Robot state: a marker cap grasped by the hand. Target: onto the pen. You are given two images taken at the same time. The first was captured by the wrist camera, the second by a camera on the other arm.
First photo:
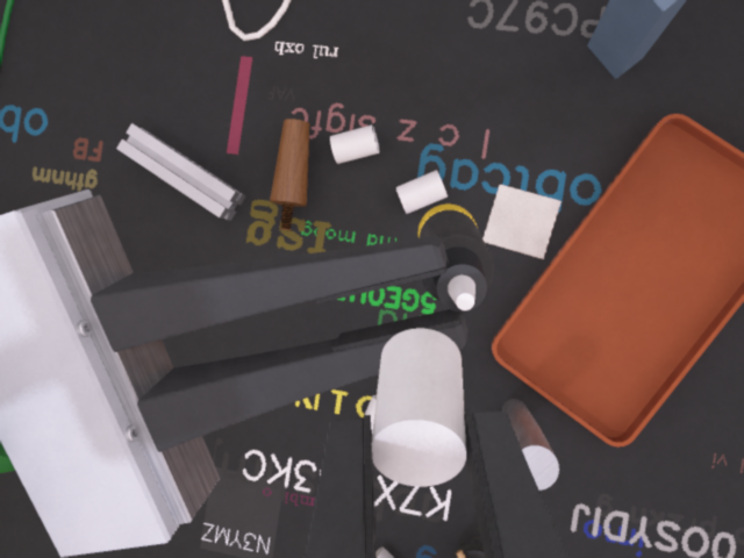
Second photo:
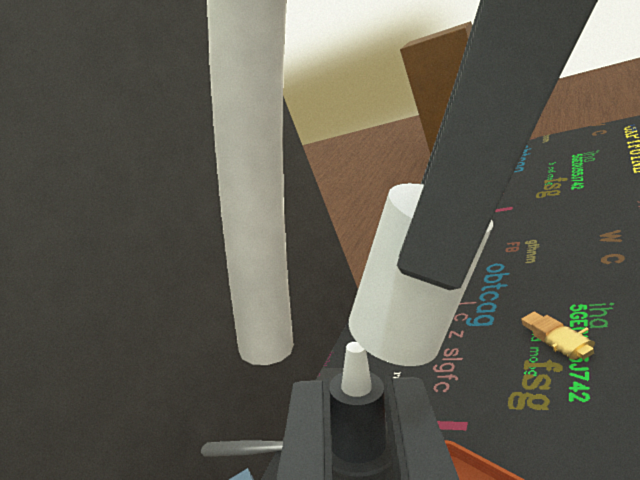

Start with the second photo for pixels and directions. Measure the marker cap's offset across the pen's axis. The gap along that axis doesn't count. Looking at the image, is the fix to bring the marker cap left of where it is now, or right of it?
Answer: The fix is to bring it left.

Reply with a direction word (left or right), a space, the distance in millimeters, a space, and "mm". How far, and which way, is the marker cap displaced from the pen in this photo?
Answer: right 8 mm

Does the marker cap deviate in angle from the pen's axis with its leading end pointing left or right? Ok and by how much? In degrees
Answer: left, 15.4°

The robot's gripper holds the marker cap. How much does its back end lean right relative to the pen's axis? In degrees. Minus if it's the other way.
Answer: 15.4

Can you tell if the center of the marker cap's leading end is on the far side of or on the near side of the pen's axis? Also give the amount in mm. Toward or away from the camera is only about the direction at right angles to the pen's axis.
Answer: near side, 12 mm

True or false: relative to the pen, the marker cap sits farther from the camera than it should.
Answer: False

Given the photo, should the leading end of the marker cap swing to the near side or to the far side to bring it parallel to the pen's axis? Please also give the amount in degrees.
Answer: near side, 5.0°

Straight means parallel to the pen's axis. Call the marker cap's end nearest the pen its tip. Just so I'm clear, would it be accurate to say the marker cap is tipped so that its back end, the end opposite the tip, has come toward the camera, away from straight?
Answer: Yes
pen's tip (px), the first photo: [465, 301]
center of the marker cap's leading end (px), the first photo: [421, 359]
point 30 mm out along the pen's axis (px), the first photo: [477, 350]
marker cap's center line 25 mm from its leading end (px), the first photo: [418, 441]
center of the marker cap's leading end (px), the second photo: [393, 333]
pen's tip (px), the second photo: [355, 347]
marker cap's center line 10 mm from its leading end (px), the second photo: [408, 293]
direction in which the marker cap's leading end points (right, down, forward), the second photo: [-0.22, 0.85, 0.48]
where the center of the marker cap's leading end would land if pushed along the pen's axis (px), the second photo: [392, 382]
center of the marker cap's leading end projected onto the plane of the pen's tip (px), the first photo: [420, 340]
